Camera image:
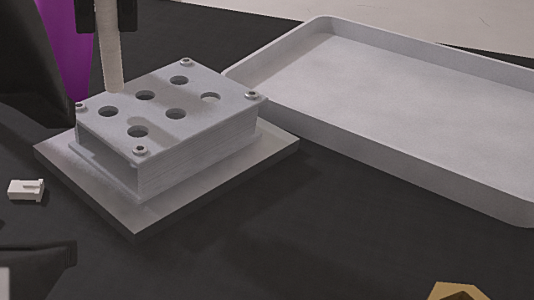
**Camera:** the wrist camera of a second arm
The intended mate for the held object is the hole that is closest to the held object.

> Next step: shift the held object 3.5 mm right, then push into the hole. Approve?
Not yet. That move goes the wrong way. Swing the held object's back end 2.5° right and 10.5° to the far side, pivoting on its tip. Shift the held object 3.5 mm left. Then push it straight in.
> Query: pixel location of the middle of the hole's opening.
(108, 111)
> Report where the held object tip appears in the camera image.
(114, 88)
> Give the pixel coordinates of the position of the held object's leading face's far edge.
(114, 84)
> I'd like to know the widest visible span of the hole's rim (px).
21 px
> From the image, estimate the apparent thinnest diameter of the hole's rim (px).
11 px
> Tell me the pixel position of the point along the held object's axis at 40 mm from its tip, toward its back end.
(105, 6)
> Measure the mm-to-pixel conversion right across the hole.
2.2
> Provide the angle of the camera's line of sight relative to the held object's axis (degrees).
50.6°
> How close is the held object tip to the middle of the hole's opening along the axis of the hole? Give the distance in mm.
11.0 mm
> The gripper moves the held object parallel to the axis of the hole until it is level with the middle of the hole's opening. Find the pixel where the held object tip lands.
(115, 110)
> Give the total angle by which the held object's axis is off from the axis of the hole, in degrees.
10.8°
